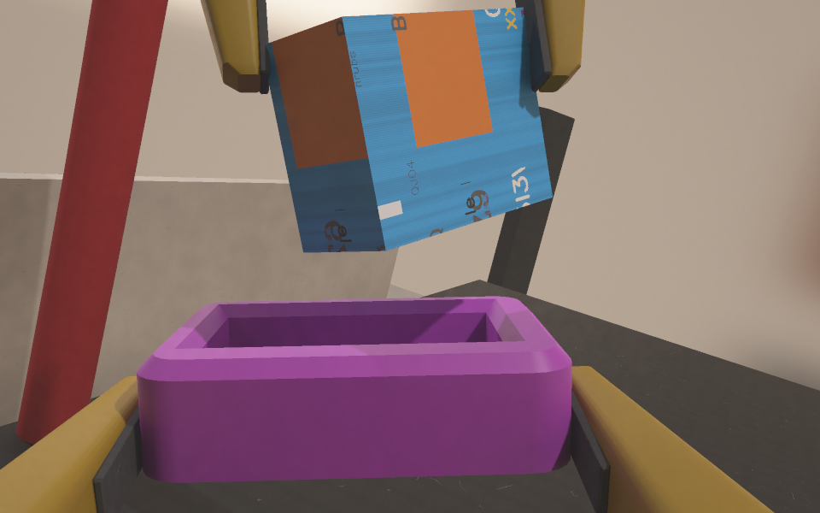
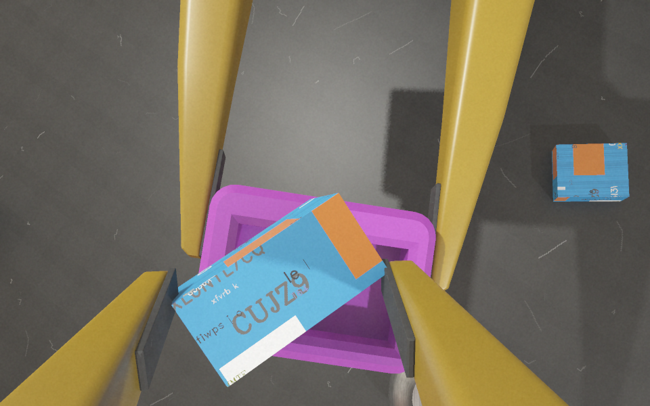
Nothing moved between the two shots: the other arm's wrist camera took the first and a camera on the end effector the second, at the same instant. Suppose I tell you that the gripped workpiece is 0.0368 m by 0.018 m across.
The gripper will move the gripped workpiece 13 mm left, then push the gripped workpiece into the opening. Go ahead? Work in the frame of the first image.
No. Swing the gripped workpiece's rear end 9° right, pivoting on its leading end. Turn it 42° clockwise, as seen from its rear end. Then make that move, and slide it straight in.
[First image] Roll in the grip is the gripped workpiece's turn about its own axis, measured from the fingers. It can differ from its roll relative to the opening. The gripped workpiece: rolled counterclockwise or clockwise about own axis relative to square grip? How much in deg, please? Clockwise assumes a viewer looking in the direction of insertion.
Counterclockwise, 31°
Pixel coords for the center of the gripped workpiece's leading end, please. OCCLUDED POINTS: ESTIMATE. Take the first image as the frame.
[433, 223]
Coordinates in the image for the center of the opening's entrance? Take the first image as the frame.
[354, 320]
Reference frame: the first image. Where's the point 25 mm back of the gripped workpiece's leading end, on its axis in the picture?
[404, 58]
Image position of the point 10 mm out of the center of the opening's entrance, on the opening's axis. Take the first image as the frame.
[353, 257]
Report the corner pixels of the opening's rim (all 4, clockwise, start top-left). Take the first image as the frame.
[227, 306], [485, 301], [508, 337], [192, 344]
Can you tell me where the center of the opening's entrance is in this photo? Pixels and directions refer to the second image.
[316, 286]
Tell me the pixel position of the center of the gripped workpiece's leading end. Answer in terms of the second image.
[266, 275]
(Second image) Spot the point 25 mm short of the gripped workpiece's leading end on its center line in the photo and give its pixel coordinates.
[280, 285]
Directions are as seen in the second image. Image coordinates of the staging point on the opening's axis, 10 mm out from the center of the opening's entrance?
[317, 289]
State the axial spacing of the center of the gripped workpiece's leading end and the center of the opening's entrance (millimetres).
15 mm
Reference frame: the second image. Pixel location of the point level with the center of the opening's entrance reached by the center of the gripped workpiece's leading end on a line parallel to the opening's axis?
[269, 271]
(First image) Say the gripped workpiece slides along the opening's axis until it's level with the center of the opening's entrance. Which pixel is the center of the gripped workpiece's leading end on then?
[434, 321]
